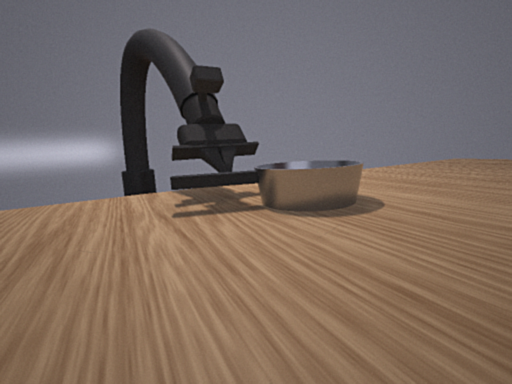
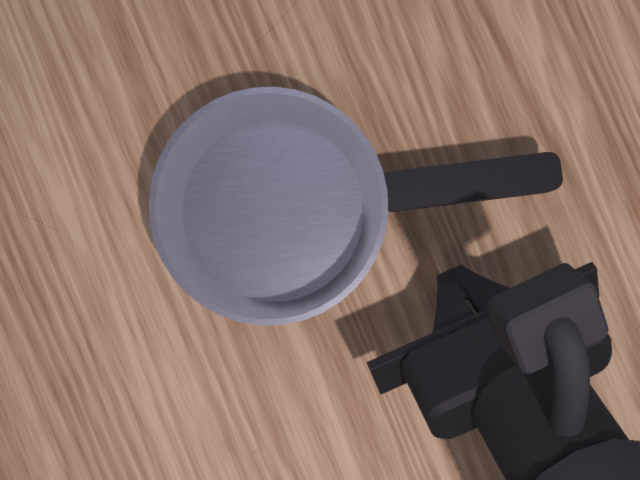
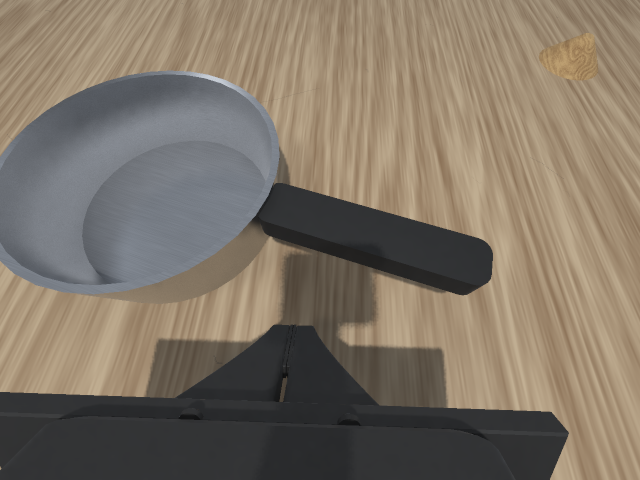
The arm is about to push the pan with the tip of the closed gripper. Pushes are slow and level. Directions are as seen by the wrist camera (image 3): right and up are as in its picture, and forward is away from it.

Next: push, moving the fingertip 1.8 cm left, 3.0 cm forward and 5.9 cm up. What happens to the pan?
It slides, and turns counterclockwise by about 15° (seen from above).
